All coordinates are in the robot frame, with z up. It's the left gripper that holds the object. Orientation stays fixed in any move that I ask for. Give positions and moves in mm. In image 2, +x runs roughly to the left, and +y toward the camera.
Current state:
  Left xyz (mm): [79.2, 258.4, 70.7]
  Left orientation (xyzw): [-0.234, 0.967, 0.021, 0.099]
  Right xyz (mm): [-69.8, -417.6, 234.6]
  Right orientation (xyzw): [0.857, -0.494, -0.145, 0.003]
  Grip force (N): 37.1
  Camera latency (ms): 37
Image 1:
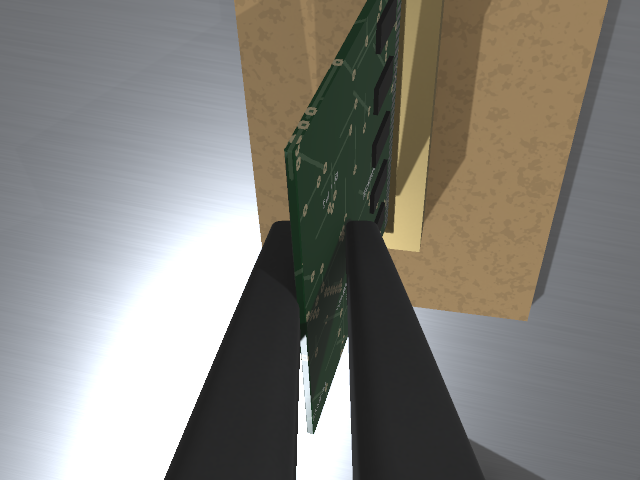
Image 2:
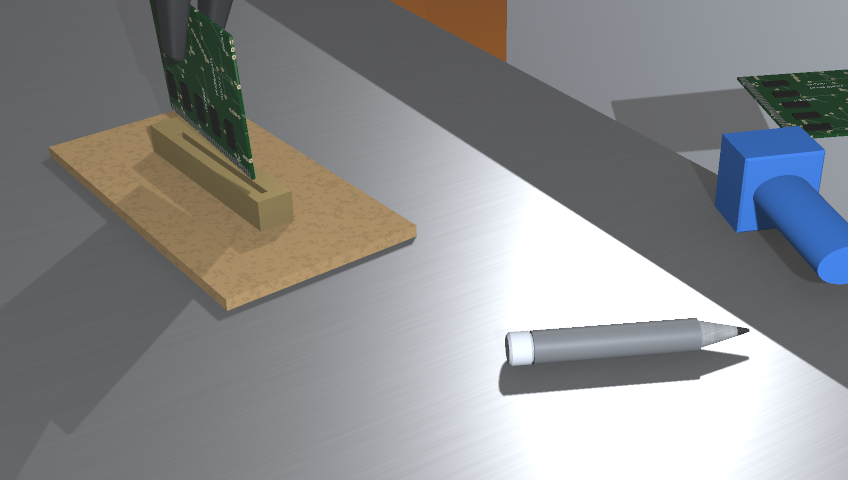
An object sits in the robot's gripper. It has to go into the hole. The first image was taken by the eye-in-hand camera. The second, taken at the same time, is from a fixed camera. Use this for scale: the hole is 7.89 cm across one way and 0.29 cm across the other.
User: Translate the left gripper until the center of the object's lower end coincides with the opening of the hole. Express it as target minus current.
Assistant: [-2.8, 5.3, -7.1]

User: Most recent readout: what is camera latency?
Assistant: 37 ms
